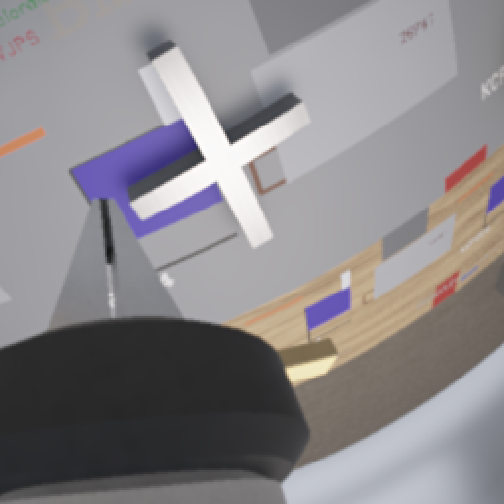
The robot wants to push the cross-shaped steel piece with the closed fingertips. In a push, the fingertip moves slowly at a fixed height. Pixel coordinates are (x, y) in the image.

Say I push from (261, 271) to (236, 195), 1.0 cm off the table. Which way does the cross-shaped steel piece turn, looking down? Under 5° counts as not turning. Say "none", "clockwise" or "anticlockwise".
none
